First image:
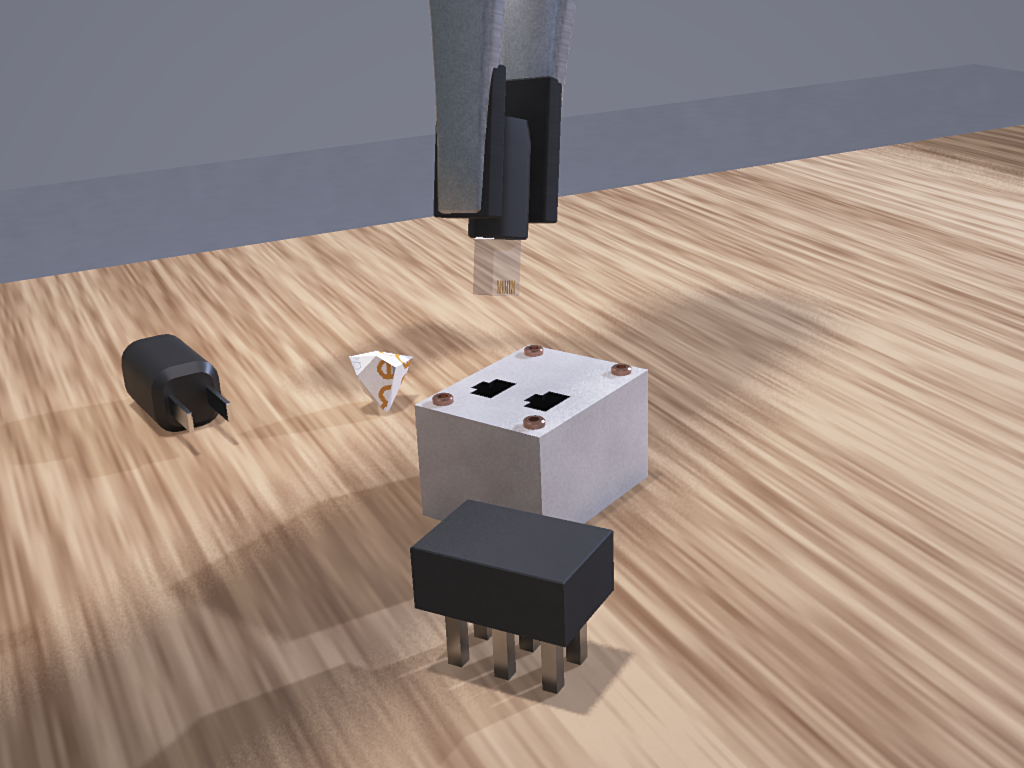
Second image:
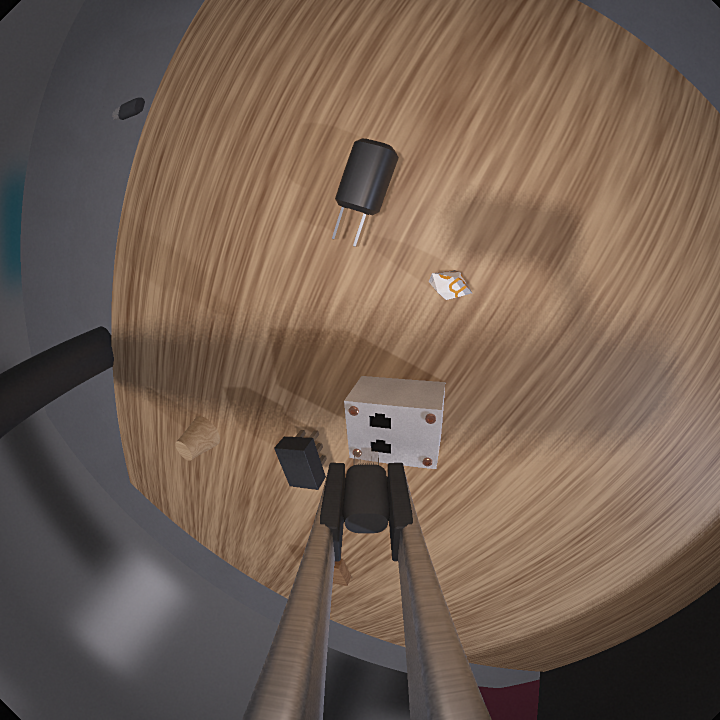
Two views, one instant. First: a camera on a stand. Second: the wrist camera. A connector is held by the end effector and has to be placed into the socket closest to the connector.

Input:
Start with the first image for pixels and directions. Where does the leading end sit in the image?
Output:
[496, 295]

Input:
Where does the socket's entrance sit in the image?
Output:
[493, 388]

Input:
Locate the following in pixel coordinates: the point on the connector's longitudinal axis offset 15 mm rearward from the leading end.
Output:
[498, 238]

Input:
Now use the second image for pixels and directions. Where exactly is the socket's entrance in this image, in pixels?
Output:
[380, 422]

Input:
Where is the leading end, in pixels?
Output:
[366, 456]

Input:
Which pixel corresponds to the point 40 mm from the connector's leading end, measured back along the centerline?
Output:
[366, 512]

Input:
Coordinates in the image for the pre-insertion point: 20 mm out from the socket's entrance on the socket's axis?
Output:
[370, 443]

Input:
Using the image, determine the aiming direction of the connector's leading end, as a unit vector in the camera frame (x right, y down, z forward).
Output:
[0.00, -0.26, 0.97]

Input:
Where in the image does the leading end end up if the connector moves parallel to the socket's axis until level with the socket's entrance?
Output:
[380, 426]

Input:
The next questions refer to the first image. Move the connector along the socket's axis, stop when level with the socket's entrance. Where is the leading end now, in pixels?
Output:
[500, 390]

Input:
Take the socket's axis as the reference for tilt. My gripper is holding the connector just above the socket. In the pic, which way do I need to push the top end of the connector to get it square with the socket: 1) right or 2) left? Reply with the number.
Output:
2

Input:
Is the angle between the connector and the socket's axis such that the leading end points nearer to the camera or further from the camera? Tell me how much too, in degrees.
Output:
nearer, 17°

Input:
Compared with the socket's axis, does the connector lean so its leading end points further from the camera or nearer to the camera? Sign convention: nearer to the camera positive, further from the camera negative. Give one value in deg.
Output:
17

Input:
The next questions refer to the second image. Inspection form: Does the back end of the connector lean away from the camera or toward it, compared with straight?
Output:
The back end leans 13° toward the camera.

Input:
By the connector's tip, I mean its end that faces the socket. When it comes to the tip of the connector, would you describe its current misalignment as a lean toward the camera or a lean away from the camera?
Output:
Away

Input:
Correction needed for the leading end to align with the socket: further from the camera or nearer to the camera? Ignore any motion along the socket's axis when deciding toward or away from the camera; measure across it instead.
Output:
nearer

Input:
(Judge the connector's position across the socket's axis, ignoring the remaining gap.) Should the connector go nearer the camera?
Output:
Yes
